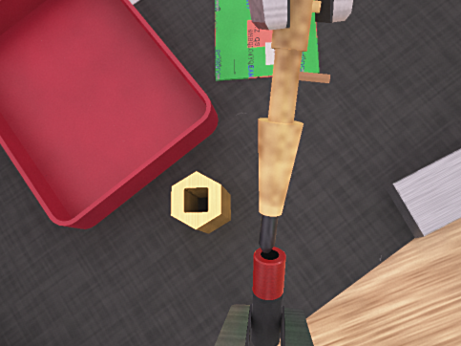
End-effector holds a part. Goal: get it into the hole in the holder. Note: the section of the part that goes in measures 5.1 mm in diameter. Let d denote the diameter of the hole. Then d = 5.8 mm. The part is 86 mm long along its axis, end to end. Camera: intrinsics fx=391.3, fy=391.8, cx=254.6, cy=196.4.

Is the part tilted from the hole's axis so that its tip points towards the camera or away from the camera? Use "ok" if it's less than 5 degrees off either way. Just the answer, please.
towards
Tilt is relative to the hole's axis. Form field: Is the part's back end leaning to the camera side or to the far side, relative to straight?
The back end leans 9.1° to the far side.
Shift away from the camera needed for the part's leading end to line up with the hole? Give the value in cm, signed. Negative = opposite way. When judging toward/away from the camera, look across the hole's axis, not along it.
0.0
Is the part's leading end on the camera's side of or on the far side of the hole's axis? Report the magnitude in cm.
0.0 cm
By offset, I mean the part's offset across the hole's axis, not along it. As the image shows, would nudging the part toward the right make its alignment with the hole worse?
No
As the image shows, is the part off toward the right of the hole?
No
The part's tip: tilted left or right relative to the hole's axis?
left
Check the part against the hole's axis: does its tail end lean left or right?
right
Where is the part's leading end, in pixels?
[265, 251]
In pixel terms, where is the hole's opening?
[269, 254]
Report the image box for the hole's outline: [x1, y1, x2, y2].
[260, 249, 278, 260]
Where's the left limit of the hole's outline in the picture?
[260, 254]
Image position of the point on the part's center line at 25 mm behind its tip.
[274, 173]
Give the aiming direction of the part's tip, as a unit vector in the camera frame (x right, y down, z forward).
[-0.09, 0.95, 0.31]
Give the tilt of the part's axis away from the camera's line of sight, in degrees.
64.5
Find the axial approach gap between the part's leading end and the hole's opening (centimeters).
0.1
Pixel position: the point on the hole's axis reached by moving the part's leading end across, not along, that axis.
[270, 251]
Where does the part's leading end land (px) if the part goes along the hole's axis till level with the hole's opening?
[265, 254]
